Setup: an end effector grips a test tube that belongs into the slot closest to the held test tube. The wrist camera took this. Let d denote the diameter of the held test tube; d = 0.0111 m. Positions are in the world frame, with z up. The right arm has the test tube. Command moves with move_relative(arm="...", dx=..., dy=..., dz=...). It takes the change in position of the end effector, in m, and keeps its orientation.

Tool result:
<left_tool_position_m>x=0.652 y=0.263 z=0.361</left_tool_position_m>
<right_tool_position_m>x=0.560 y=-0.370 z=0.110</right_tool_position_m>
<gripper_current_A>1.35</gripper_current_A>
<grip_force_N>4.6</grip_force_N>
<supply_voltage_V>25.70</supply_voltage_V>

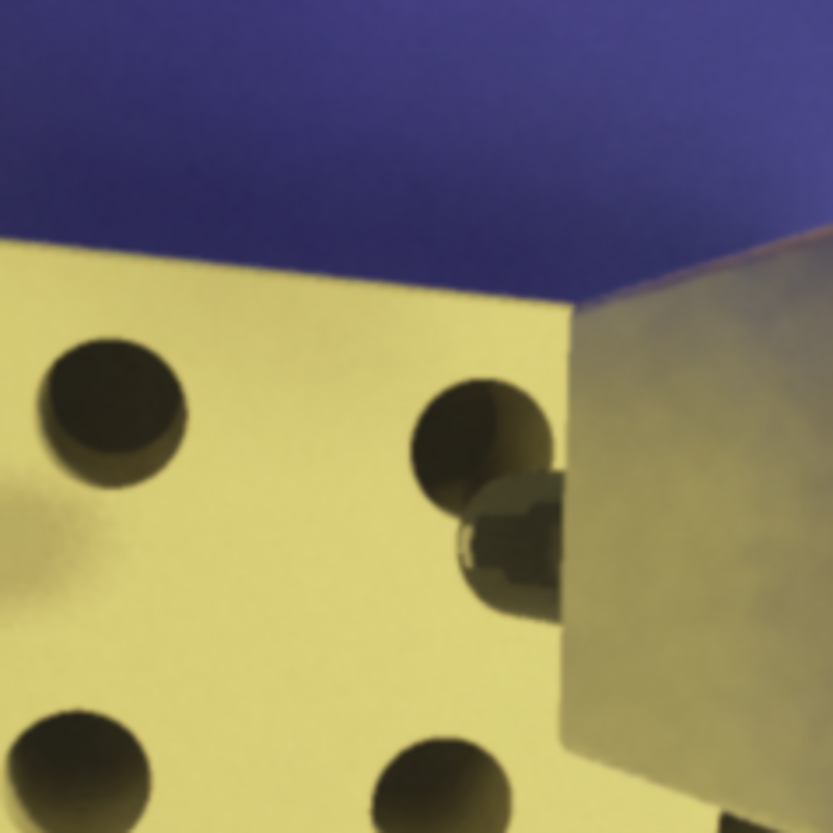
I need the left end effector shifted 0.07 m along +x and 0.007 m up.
move_relative(arm="left", dx=0.070, dy=0.000, dz=0.007)
